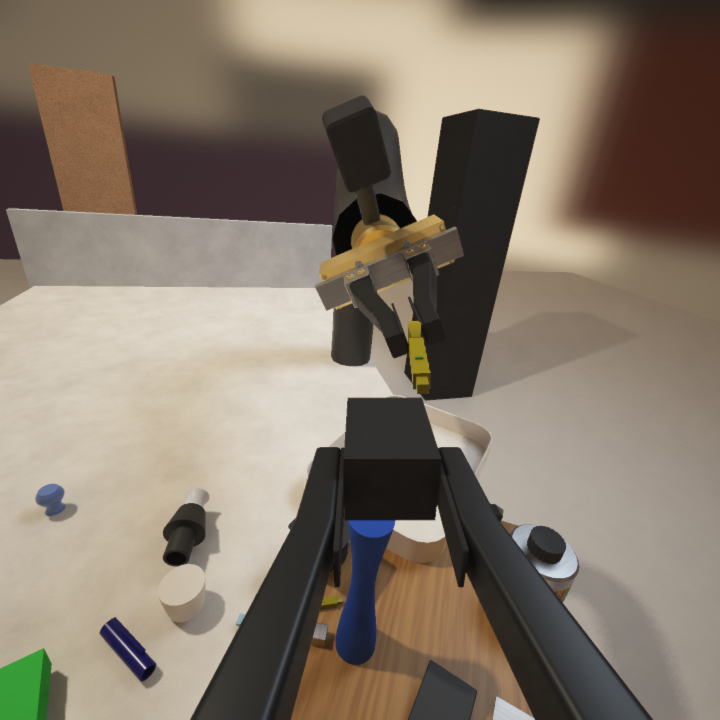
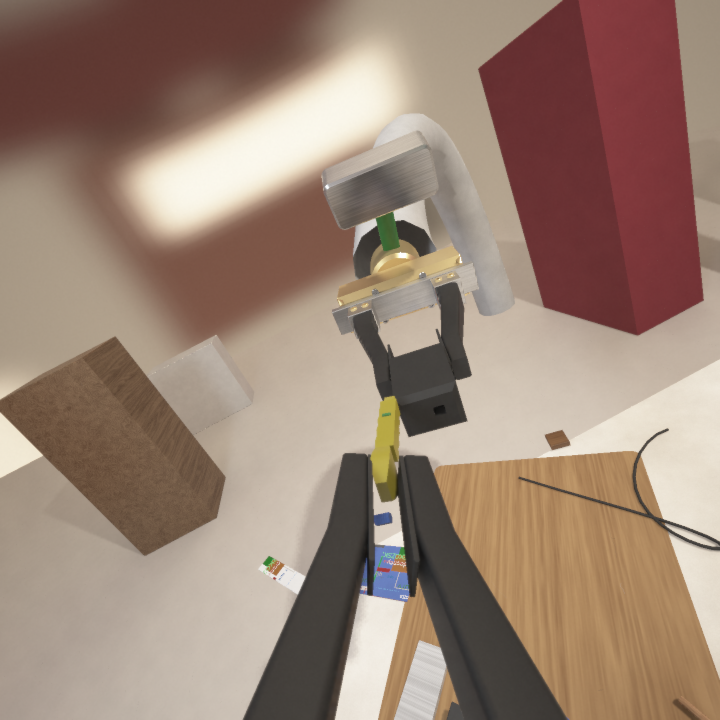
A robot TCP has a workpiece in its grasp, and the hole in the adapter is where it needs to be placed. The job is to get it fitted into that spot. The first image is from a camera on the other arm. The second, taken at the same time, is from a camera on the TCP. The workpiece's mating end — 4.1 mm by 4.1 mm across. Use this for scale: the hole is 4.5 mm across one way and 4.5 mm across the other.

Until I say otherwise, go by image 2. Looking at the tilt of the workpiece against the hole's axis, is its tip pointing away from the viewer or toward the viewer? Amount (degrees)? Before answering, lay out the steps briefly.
If it were straight, the workpiece would be seen about 35° from end-on
It's seen about 29° from end-on
Its back end leans 35 - 29 = 6° toward the viewer, so its tip points away from the viewer
So: 6 degrees away

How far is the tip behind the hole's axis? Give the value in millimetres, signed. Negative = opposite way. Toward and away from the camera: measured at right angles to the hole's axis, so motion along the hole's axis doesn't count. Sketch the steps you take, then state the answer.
Image 2: tip at (390, 401), hole at (439, 410)
Image 1: tip at (423, 389), hole at (374, 418)
Let g be the gap along the axis, d the offset away from image 2's camera, and s the offset to the right in image 2
s ≈ -18.0 mm
In image 2 it looks -8.0 mm out along the axis: 0.61 g + 0.79 d + 0.08 s = -8.0
In image 1 it looks 9.0 mm out along the axis: 0.52 g - 0.85 d - 0.06 s = 9.0
Solving: g = 0.7 mm, d = -8.9 mm
So: -8.9

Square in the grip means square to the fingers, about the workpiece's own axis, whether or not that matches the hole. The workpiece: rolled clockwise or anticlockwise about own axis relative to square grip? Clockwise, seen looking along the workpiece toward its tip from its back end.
Anticlockwise

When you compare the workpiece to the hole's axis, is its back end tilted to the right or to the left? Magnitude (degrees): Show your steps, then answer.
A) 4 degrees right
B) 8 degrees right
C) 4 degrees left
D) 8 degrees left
Tip at (390, 401)
30 mm back along its center line: (387, 447)
If it were straight, that would be at (395, 455)
The difference has a component of 6.7 px to the left
At about 3.16 px/mm, that's 6.7 / 3.16 = 2.1 mm
Its back end leans asin(2.1 / 30) = 4° that way, so its tip points to the right
So: C
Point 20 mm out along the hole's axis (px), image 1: (372, 392)
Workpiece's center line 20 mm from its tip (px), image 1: (418, 360)
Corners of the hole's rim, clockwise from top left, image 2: (432, 407), (443, 404), (446, 413), (435, 416)
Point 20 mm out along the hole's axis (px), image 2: (449, 445)
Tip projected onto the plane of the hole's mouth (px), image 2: (390, 400)
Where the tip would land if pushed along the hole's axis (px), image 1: (423, 390)

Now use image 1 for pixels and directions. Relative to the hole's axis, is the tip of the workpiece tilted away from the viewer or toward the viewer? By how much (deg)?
6 degrees away

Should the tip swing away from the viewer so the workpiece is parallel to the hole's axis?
No
